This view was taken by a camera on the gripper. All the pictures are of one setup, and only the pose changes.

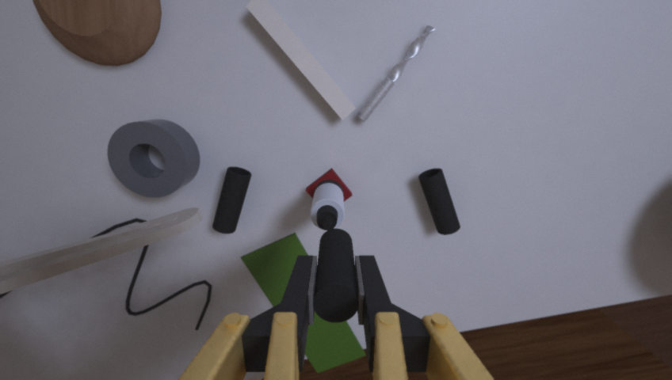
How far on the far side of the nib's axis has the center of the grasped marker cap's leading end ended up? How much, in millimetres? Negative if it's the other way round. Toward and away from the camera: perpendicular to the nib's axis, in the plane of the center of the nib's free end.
+5.1

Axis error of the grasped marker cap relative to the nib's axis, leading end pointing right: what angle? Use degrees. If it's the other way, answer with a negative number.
0.0
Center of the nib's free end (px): (326, 225)
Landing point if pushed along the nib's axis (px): (335, 234)
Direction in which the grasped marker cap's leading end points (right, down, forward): [0.00, -0.31, 0.95]

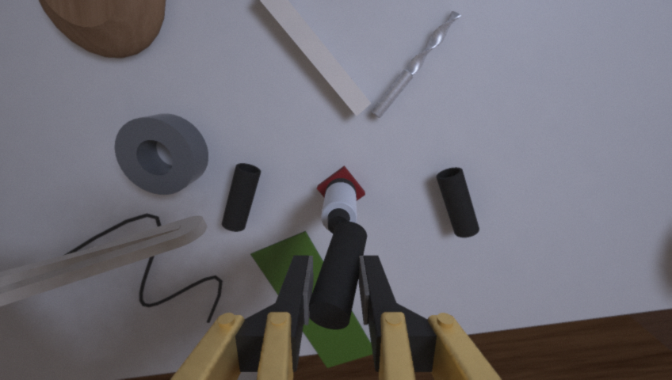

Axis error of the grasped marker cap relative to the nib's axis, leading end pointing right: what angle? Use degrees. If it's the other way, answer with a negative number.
+10.4
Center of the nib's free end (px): (337, 231)
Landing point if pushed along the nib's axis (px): (350, 231)
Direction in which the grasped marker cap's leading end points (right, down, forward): [0.23, -0.55, 0.80]
